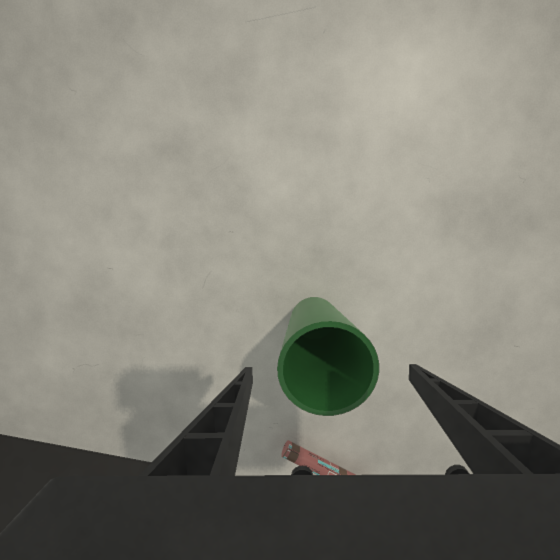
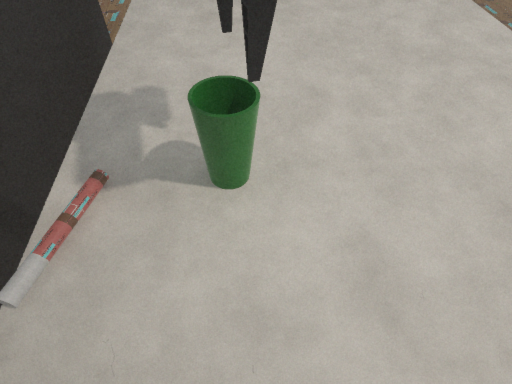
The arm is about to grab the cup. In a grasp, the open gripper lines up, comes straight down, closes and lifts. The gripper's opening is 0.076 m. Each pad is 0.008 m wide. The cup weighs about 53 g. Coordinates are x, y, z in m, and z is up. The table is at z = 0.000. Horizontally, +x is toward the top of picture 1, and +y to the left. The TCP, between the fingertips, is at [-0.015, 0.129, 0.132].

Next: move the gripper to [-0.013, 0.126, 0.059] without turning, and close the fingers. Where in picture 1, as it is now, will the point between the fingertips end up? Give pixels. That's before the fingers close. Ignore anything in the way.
[321, 322]

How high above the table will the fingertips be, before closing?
0.059 m

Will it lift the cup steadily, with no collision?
Yes
